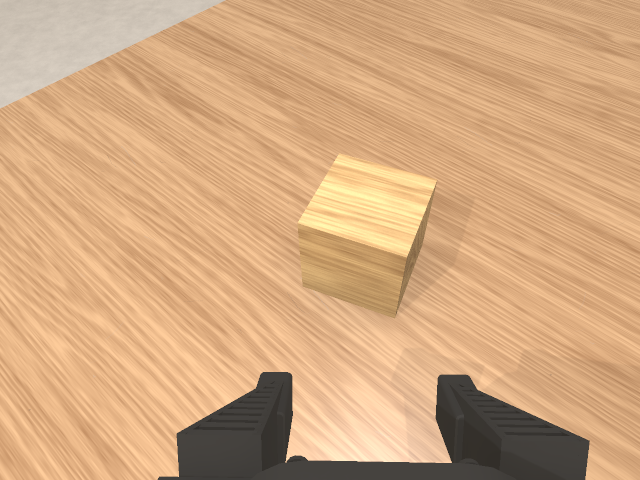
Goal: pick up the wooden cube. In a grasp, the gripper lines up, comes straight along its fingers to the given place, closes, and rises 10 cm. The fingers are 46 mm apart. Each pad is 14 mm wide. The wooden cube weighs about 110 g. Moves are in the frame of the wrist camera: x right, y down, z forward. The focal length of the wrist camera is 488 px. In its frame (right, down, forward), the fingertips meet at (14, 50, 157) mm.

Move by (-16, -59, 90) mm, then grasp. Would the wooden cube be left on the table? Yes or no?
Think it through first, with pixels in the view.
Open fingertips: (272, 223) and (362, 223)
Their height above the table: 57 mm
Way in: a finger hits the wooden cube at (366, 243).
Answer: Yes
